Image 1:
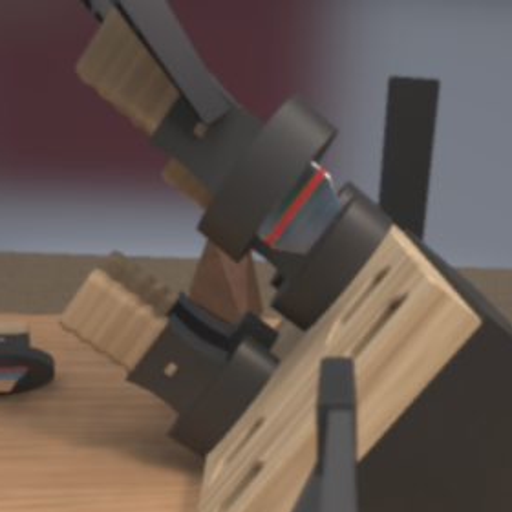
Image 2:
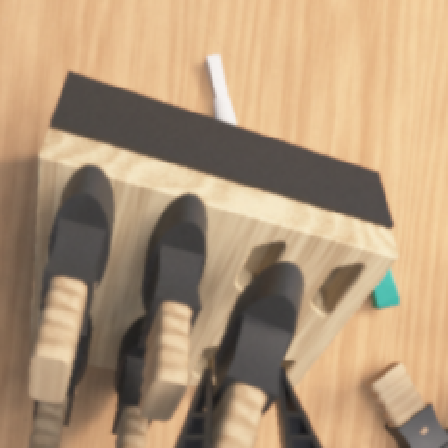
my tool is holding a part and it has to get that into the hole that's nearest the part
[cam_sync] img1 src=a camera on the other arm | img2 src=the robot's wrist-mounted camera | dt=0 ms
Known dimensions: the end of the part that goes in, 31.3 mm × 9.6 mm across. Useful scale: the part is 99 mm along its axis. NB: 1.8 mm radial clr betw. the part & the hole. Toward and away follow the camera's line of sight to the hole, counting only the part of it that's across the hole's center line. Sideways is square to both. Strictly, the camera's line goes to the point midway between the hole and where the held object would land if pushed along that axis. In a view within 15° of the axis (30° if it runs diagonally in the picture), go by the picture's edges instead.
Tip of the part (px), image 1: (324, 231)
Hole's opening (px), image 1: (356, 302)
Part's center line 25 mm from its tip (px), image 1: (269, 184)
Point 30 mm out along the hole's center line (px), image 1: (291, 250)
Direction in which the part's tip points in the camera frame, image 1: [0.77, 0.63, 0.09]
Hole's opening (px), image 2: (257, 269)
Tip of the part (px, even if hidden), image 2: (268, 289)
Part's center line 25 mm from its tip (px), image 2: (257, 330)
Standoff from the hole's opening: 25.0 mm
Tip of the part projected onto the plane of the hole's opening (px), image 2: (266, 248)
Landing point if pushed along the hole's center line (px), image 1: (378, 275)
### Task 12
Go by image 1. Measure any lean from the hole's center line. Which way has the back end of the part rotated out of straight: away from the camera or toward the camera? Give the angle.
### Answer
Away from the camera, 14°
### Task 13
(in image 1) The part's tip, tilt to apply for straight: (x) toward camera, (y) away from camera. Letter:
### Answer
y
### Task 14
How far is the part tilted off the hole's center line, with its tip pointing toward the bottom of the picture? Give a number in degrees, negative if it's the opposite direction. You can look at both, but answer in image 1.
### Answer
1
